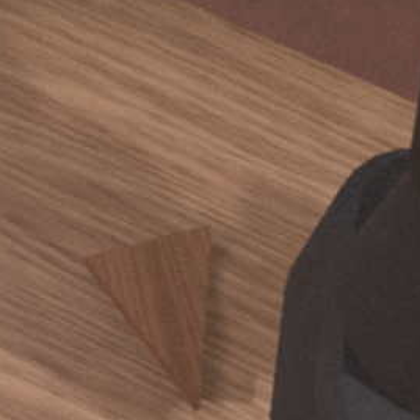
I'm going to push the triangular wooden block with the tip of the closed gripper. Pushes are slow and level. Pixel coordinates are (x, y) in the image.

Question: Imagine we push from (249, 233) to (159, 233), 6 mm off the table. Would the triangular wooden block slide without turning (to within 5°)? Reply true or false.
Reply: false
